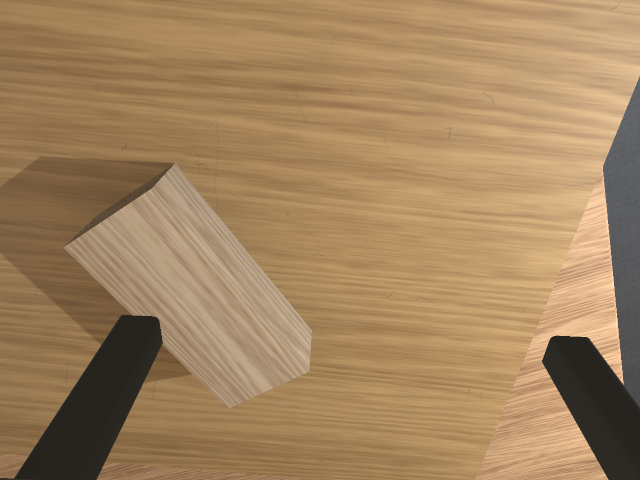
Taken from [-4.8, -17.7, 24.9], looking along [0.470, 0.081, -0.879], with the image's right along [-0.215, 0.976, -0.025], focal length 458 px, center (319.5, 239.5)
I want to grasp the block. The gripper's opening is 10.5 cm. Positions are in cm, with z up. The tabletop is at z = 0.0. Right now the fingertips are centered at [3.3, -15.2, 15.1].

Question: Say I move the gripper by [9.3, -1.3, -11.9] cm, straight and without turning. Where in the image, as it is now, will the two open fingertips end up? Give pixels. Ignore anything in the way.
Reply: [197, 316] and [374, 324]

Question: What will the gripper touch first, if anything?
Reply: The block

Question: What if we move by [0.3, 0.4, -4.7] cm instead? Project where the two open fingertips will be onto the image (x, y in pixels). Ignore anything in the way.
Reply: [213, 256] and [499, 269]

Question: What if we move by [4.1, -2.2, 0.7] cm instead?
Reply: [73, 437] and [424, 454]

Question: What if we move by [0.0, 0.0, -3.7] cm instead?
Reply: [197, 260] and [501, 275]

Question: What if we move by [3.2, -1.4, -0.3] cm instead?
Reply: [113, 392] and [451, 408]
